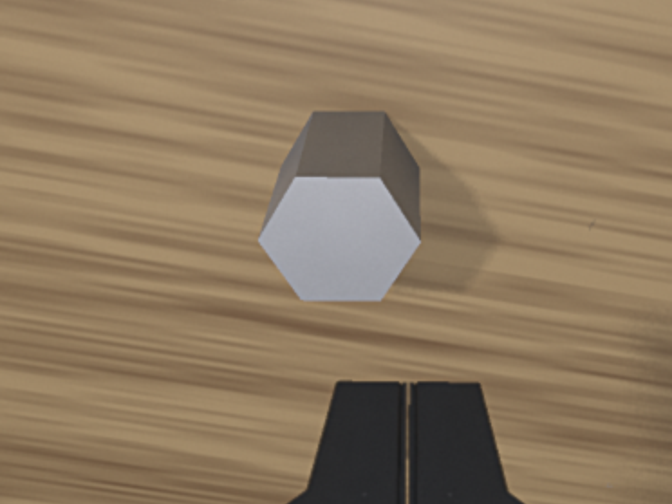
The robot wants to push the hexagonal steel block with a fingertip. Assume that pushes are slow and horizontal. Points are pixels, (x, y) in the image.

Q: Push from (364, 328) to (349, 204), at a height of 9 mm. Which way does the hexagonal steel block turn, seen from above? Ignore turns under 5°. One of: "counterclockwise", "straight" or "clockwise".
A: straight
